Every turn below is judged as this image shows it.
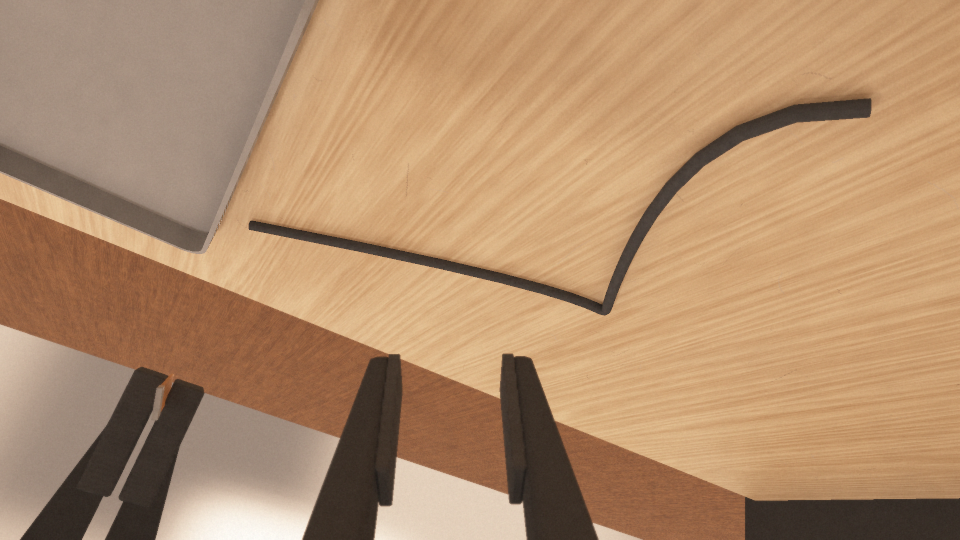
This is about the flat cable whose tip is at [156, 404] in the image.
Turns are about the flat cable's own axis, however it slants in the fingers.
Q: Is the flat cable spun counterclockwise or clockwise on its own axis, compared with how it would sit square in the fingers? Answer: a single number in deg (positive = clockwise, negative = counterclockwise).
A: -15.8
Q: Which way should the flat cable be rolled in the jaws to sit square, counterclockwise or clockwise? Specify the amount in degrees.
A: Clockwise, 15.8 degrees
